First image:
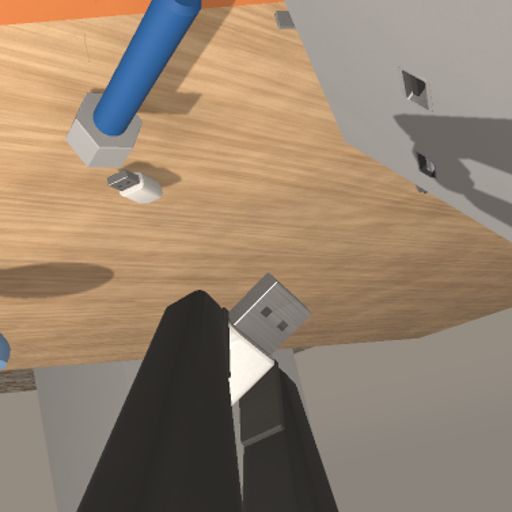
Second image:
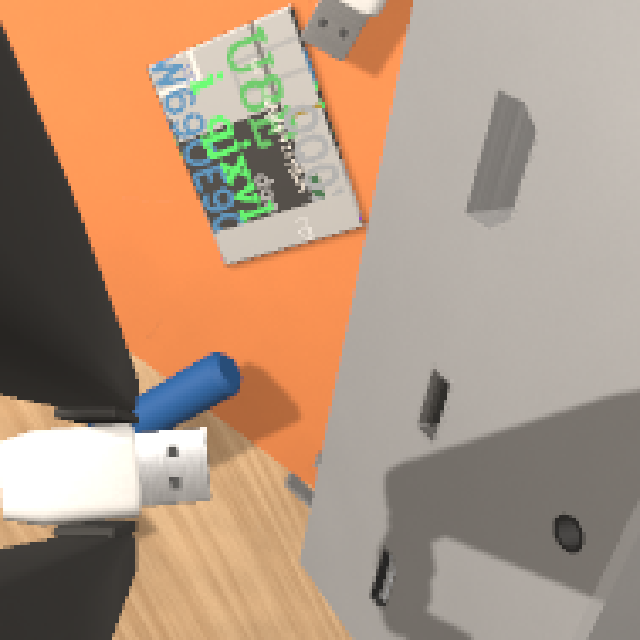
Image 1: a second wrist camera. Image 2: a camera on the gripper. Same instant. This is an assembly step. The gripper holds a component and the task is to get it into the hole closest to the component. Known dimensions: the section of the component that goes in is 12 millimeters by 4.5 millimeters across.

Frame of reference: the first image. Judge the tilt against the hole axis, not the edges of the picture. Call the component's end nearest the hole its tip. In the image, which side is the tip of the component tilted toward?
Right
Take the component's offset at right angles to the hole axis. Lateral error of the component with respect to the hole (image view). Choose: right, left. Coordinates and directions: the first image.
Right
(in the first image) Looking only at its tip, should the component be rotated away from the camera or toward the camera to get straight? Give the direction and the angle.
Away from the camera, 3°
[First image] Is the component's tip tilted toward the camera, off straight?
Yes.
